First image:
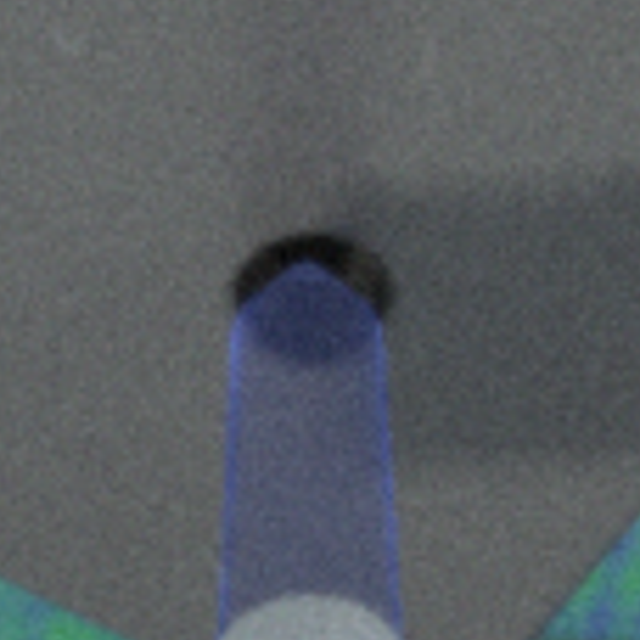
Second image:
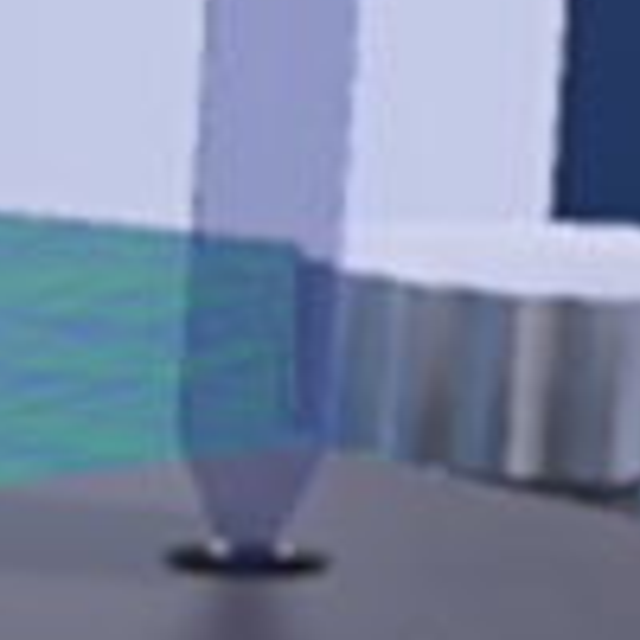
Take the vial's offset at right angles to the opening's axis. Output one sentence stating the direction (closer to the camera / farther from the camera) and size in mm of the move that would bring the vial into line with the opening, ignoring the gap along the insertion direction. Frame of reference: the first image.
Move it 2.1 mm farther from the camera.

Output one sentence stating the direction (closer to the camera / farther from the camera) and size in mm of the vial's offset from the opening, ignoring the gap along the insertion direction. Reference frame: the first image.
The vial is 2.1 mm closer to the camera.

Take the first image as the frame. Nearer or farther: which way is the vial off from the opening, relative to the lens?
Nearer
